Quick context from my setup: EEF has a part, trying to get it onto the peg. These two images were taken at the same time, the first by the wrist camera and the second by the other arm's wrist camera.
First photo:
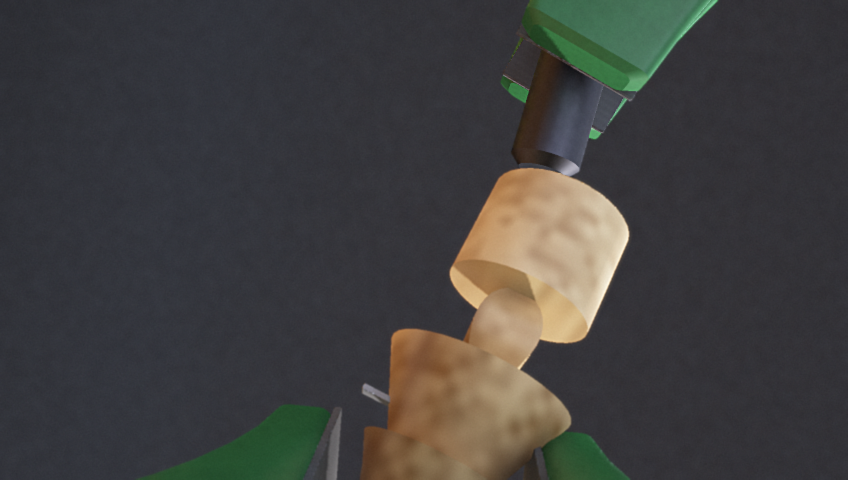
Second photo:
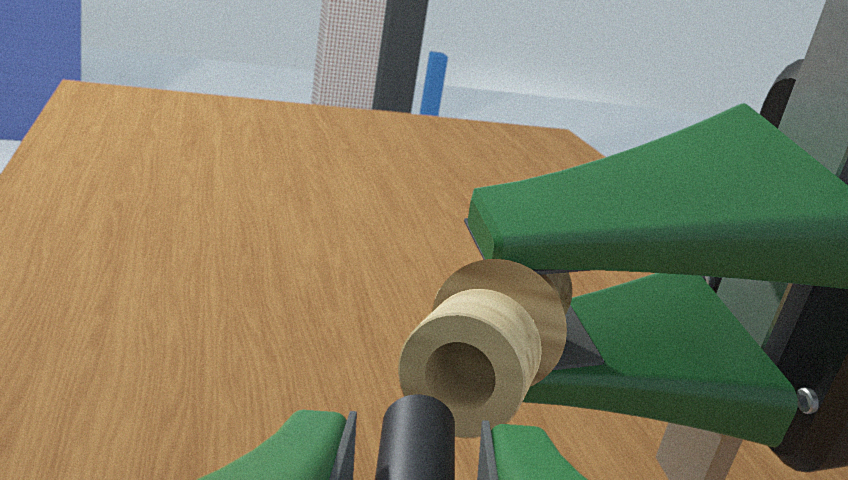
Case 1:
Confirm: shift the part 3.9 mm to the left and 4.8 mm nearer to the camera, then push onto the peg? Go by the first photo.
No. That move goes the wrong way. Tilt the part's back end 8.9° to the right and 16.8° further from the camera, pivoting on its leading end. Shift the part 3.9 mm to the left and 4.8 mm further from the camera. Then push it straight on.
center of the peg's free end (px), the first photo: (541, 171)
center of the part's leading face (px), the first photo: (560, 212)
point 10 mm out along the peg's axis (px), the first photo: (521, 241)
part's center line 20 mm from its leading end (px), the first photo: (497, 344)
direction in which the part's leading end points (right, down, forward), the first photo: [0.45, -0.80, 0.39]
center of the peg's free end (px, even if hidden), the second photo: (419, 418)
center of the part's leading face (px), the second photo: (459, 376)
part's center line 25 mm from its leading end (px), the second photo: (497, 326)
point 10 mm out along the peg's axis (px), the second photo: (422, 378)
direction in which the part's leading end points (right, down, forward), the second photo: [-0.29, 0.18, -0.94]
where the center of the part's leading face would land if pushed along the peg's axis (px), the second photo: (460, 400)
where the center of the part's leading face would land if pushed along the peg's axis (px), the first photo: (572, 170)
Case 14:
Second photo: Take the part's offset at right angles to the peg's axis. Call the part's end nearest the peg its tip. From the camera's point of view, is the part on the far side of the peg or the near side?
The near side
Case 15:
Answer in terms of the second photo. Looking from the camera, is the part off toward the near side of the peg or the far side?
Near side
